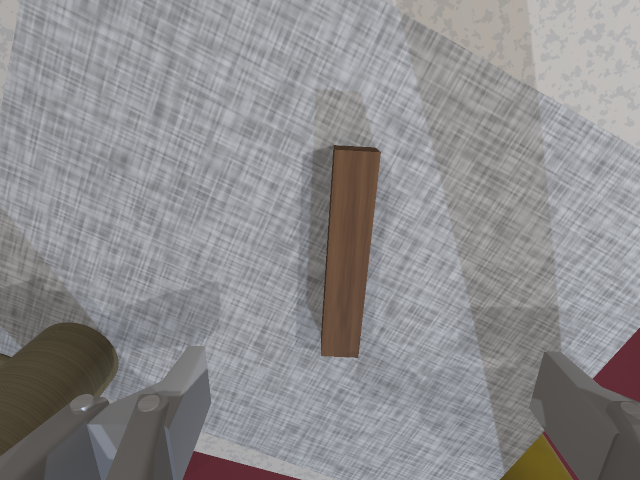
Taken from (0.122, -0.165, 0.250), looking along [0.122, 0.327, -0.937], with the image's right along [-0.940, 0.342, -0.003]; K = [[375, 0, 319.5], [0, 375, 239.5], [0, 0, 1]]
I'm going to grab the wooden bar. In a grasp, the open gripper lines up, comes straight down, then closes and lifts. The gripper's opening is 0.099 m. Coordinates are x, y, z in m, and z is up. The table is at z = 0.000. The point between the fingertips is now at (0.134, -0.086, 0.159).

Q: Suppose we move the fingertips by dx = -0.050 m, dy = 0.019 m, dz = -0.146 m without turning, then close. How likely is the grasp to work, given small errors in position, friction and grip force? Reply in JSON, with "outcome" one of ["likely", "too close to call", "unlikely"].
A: {"outcome": "unlikely"}

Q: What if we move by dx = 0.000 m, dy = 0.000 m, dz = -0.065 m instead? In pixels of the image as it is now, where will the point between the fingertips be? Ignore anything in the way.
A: (354, 281)

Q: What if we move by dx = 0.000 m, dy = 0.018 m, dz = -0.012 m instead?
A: (383, 392)
